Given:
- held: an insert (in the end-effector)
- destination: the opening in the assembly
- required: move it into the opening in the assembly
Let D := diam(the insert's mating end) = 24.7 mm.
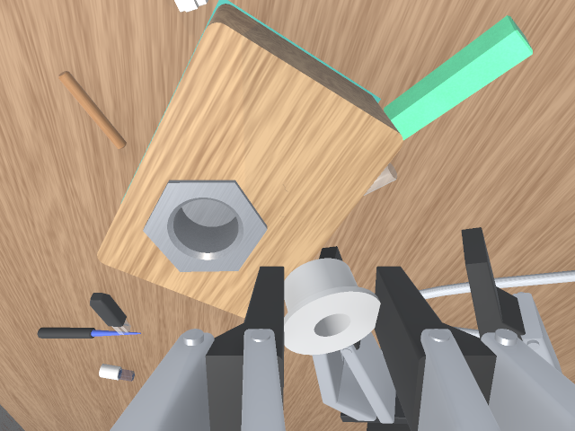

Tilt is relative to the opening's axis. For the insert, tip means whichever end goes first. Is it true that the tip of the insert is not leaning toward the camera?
No

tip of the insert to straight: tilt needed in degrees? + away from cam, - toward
+10°

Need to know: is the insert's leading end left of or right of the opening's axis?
Right

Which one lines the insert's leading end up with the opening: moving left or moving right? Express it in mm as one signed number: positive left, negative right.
+40.8
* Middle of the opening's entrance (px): (205, 230)
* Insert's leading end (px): (317, 282)
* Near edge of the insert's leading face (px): (321, 258)
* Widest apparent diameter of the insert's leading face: 71 px
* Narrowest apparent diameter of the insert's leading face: 43 px
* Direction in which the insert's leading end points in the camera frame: [-0.23, -0.66, 0.71]

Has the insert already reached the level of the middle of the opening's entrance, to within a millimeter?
No
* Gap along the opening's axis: 31.2 mm
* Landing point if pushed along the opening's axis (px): (307, 231)
